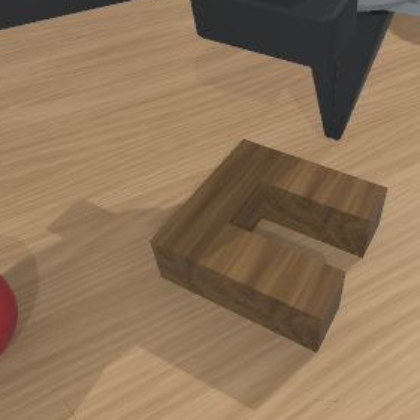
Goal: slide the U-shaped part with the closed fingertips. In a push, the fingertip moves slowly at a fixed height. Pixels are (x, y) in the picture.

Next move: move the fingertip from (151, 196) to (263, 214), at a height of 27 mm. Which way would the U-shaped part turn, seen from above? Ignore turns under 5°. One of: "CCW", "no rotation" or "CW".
no rotation
